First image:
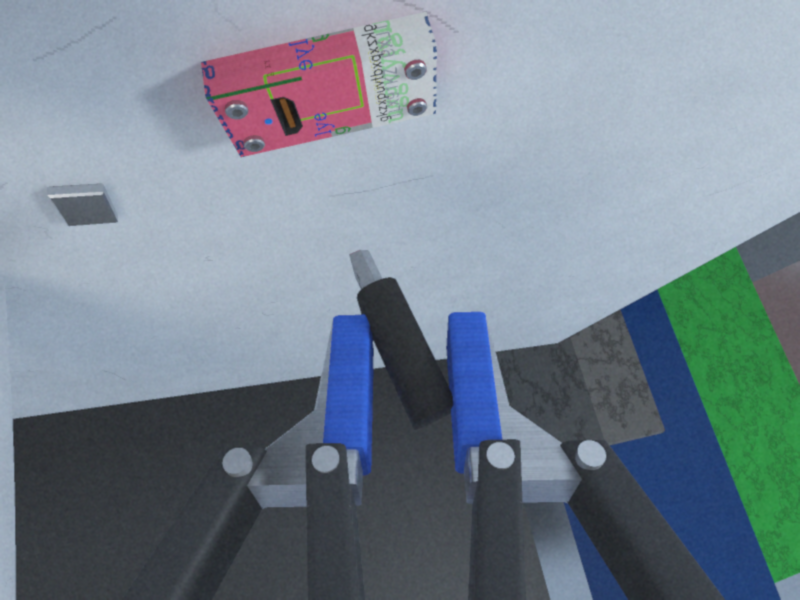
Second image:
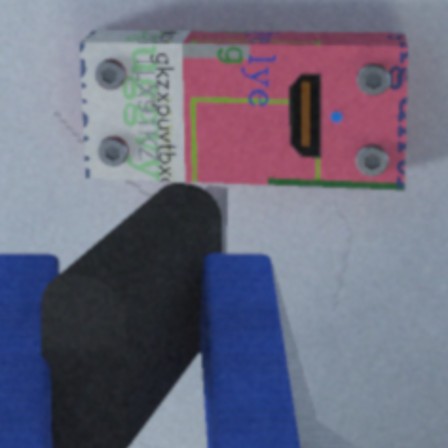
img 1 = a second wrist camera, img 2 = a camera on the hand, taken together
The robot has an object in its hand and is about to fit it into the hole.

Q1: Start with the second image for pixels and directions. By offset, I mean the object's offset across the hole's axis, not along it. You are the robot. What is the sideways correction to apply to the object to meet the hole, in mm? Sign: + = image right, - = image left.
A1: +9.6 mm
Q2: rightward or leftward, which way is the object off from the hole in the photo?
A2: leftward
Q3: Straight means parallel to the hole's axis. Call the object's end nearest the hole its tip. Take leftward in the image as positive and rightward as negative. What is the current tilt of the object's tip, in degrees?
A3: -12°
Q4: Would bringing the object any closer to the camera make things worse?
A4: No
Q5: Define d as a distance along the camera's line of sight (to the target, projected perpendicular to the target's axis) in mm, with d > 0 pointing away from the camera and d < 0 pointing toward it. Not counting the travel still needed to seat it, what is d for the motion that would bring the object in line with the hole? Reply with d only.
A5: -5.2
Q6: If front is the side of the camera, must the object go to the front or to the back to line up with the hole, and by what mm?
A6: To the front, 5.2 mm.
